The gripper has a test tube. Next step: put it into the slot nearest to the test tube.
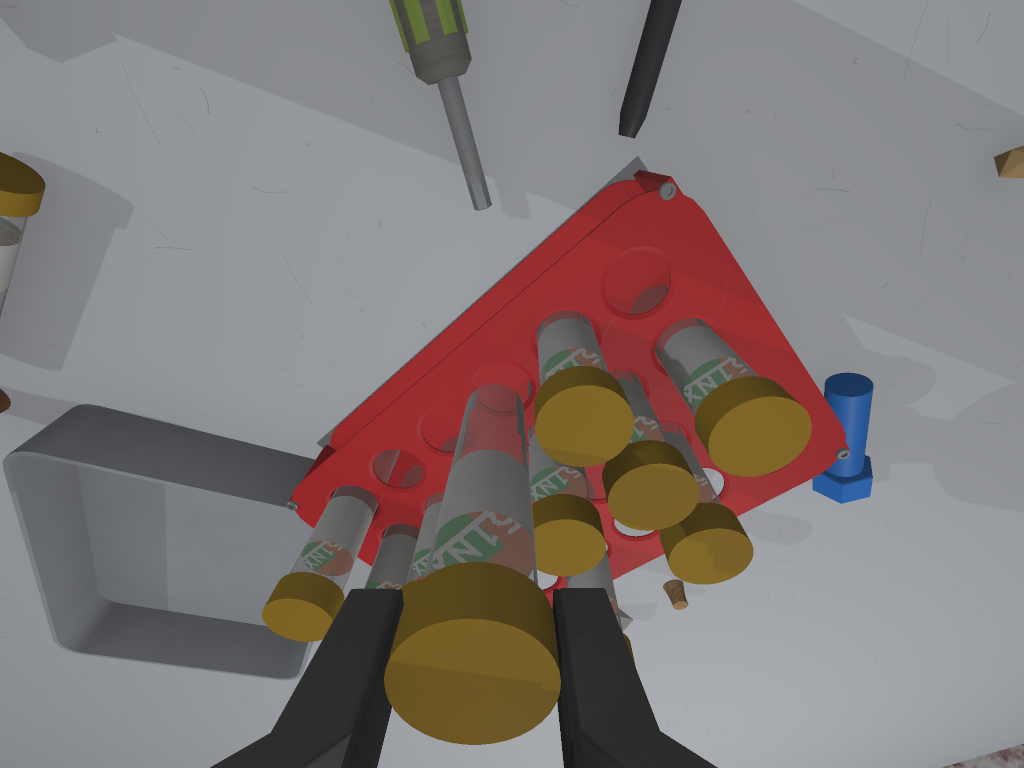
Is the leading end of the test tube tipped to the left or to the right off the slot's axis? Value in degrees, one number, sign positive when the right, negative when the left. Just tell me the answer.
-1
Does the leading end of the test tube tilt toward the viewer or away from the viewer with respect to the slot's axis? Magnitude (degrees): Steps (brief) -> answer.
If it were straight, the test tube would be seen about 33° from end-on
It's seen about 23° from end-on
Its tail end leans 33 - 23 = 10° toward the viewer, so its leading end points away from the viewer
Answer: 10 degrees away
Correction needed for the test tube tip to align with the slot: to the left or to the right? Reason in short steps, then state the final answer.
Leading end at (495, 409), slot at (502, 389)
Gap along the axis ≈ 14.5 mm
Pushed straight in, it lands at (497, 389)
Its miss has a component of 5.5 px to the left
Scale that way ≈ 2.58 px/mm
Offset = 5.5 / 2.58 = 2.1 mm
Answer: Right
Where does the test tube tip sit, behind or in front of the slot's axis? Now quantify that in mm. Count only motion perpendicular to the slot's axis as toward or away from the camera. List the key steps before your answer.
Leading end at (495, 409), slot at (502, 389)
Gap along the axis ≈ 14.5 mm
Pushed straight in, it lands at (497, 389)
Its miss has a component of 0.9 px away from the viewer
Scale that way ≈ 2.23 px/mm
Offset = 0.9 / 2.23 = 0.4 mm
Answer: 0.4 mm behind
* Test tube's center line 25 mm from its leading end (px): (492, 441)
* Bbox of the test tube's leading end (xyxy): [469, 385, 520, 432]
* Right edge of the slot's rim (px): (531, 392)
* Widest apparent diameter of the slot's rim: 57 px
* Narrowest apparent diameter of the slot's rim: 49 px
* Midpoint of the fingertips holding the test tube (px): (478, 616)
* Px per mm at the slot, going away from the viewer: 2.2
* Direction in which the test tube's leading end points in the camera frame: [-0.01, -0.33, 0.94]
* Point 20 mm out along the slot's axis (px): (500, 417)
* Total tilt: 10 degrees
